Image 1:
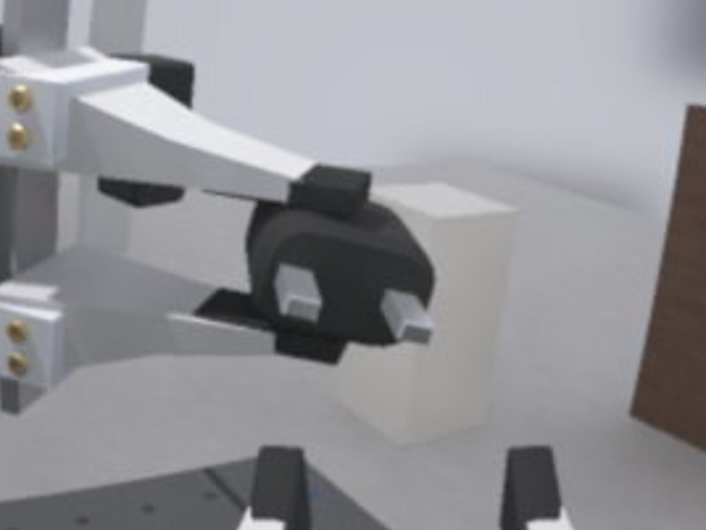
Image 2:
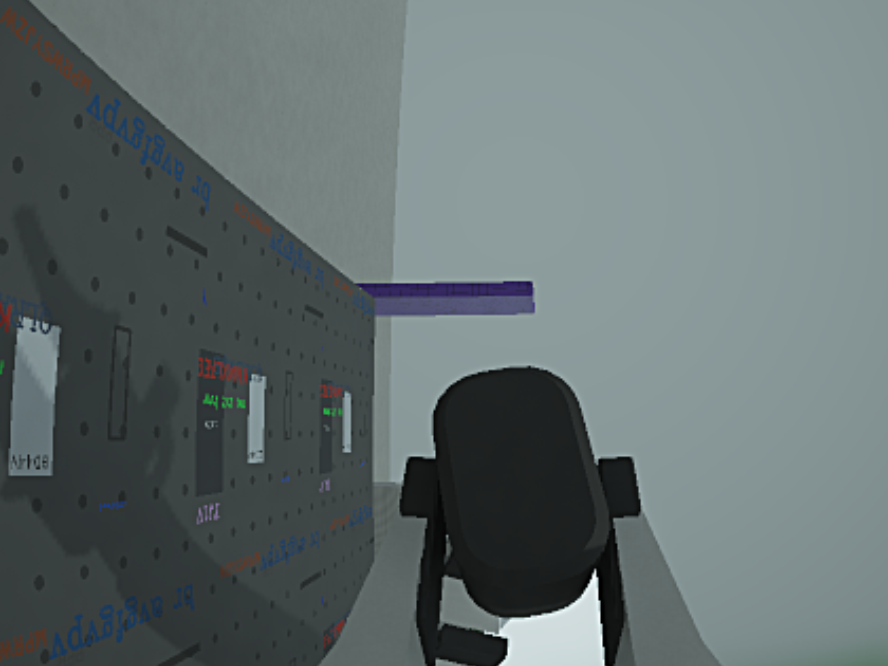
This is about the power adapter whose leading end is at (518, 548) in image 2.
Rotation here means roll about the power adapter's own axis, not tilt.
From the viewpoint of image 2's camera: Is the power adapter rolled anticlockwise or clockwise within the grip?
Anticlockwise
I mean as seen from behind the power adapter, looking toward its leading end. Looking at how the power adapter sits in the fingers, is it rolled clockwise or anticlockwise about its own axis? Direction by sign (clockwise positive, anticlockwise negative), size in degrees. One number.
-10.7
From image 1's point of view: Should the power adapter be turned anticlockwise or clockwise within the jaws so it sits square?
Anticlockwise
